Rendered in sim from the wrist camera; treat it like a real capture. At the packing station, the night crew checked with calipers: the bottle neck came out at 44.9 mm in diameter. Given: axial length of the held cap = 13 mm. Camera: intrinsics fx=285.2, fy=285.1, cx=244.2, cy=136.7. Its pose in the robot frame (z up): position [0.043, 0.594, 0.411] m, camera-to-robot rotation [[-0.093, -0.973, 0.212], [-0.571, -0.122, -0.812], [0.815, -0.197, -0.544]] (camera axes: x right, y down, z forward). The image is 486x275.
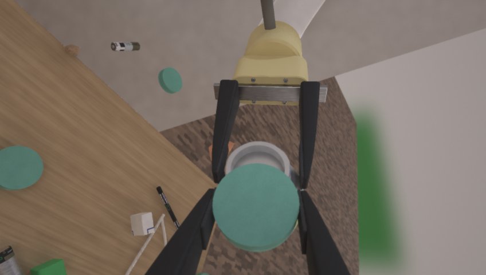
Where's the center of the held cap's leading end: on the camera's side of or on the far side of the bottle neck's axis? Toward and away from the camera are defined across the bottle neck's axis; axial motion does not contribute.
Camera's side
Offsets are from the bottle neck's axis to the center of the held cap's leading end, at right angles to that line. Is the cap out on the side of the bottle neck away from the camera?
No
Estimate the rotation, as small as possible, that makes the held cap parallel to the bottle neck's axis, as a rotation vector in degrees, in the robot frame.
[0, 0, 0]
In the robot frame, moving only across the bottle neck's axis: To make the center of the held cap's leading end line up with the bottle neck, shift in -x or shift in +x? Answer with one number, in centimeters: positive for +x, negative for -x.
2.7
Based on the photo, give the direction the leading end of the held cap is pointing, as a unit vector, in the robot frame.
[-0.38, -0.79, -0.49]
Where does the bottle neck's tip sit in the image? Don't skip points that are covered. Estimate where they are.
[257, 167]
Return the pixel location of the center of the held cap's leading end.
[256, 209]
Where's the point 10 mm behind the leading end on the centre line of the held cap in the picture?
[255, 203]
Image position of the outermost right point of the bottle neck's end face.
[289, 164]
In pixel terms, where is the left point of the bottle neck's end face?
[226, 171]
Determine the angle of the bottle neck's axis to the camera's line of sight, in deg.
28
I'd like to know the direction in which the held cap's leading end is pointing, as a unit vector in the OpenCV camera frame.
[0.09, 0.56, 0.83]
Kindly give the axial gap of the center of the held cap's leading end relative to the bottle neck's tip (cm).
0.1
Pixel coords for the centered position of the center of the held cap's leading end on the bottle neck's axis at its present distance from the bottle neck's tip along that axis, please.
[257, 167]
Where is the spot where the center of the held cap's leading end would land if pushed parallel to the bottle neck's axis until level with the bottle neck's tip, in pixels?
[256, 209]
